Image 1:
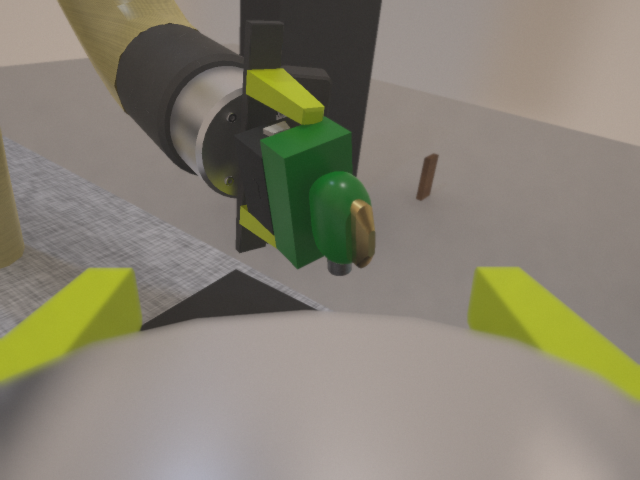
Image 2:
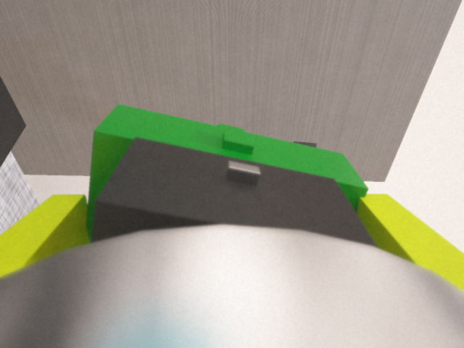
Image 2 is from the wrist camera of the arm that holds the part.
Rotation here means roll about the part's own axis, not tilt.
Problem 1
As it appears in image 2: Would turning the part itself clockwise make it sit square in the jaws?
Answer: No

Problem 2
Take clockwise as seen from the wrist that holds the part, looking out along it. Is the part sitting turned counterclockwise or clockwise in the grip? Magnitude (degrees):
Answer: Clockwise, 12.9 degrees

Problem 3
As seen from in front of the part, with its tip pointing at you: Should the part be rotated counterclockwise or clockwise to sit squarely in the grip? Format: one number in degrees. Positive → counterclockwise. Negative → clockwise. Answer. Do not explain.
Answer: -12.9

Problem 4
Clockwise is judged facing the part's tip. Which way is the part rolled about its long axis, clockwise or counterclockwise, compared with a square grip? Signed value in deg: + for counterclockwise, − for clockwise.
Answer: 12.9
